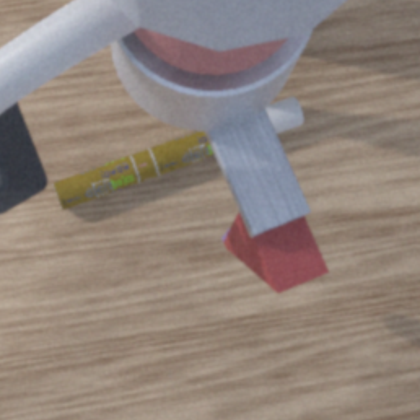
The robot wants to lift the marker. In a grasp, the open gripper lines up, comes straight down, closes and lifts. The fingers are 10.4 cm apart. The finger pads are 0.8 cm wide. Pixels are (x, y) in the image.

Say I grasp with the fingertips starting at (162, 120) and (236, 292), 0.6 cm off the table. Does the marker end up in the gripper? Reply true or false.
true
